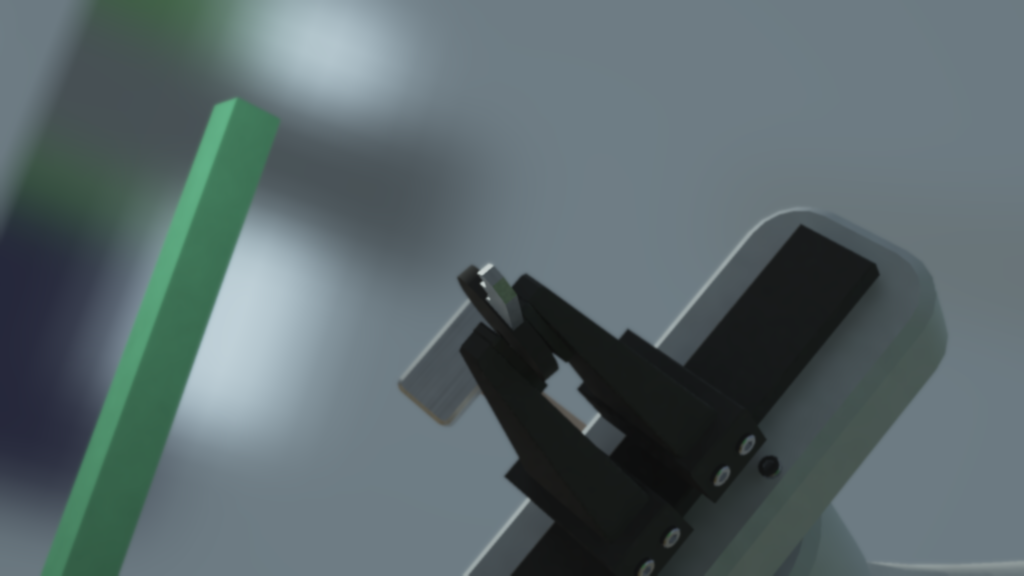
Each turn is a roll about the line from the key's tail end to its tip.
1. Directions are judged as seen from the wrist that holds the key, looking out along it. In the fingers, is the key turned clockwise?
No

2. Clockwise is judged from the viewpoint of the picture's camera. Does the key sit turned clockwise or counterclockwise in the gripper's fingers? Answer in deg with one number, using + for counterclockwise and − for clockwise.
-9

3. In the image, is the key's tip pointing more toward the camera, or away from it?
Toward
